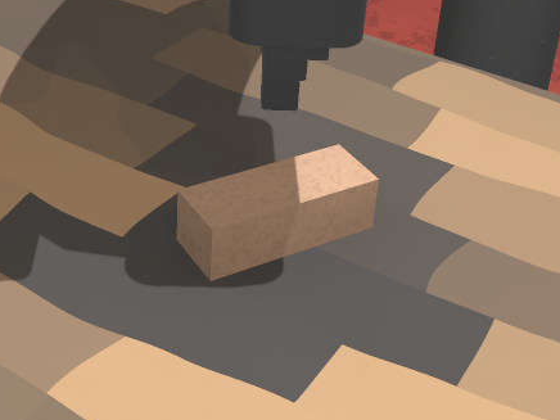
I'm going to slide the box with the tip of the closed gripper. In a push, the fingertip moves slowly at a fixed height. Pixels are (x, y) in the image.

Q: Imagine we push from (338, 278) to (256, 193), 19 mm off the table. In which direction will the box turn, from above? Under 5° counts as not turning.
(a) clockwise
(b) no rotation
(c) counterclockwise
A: a
